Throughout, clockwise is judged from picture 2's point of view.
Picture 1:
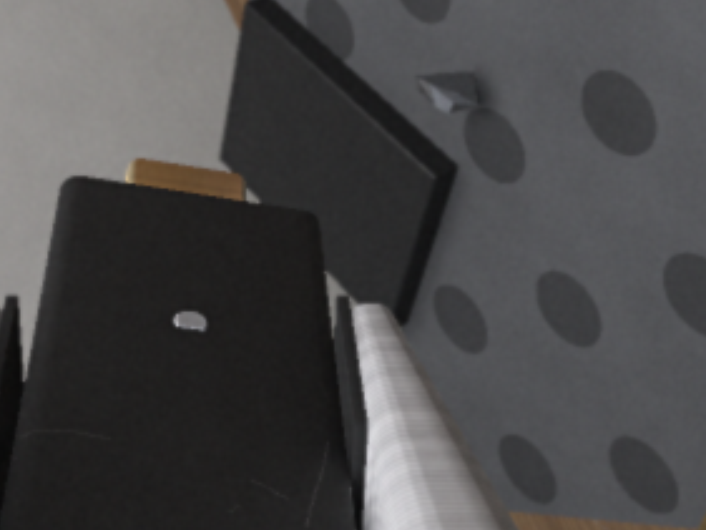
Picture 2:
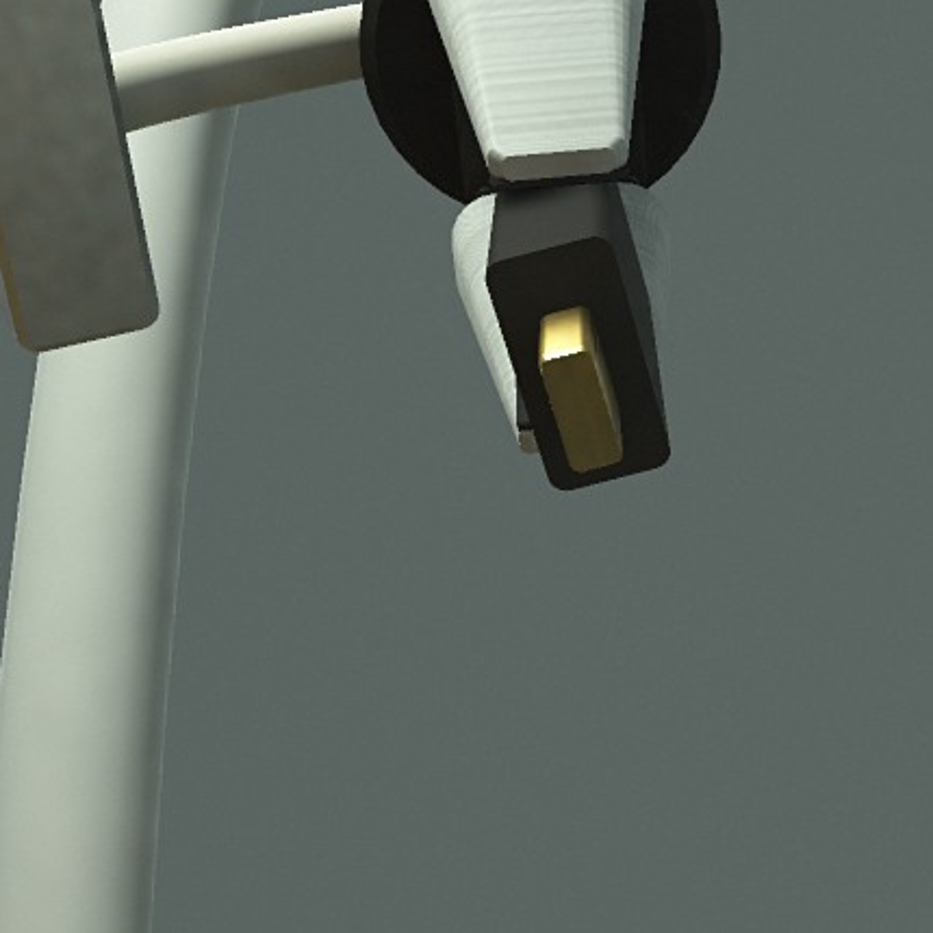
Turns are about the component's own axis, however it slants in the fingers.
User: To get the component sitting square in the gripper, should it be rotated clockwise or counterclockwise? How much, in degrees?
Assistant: Clockwise, 11 deg

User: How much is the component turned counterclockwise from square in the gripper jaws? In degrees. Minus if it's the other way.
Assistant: 11
